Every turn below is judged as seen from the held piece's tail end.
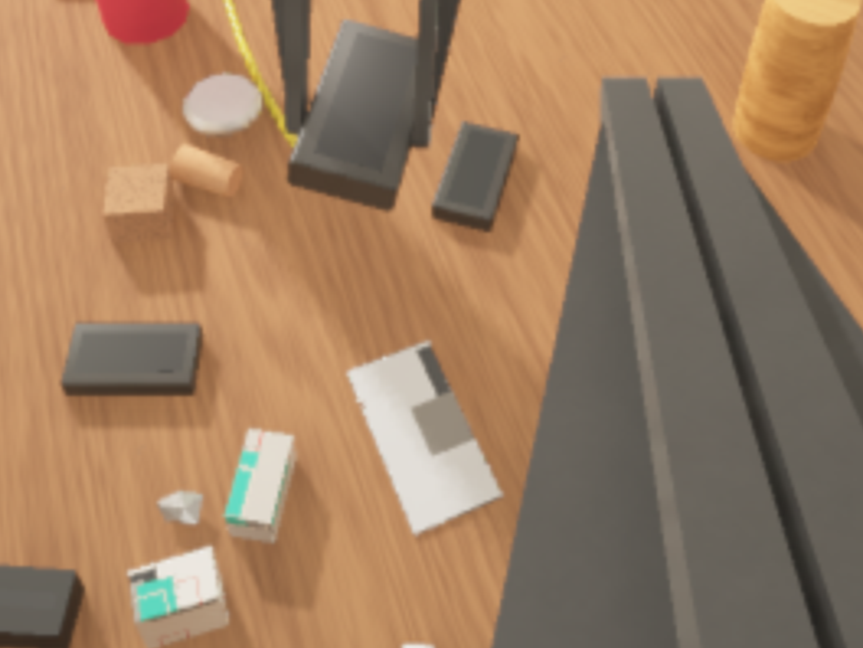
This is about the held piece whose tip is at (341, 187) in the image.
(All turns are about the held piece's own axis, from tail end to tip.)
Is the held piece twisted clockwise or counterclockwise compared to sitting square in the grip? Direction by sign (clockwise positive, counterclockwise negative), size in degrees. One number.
-9
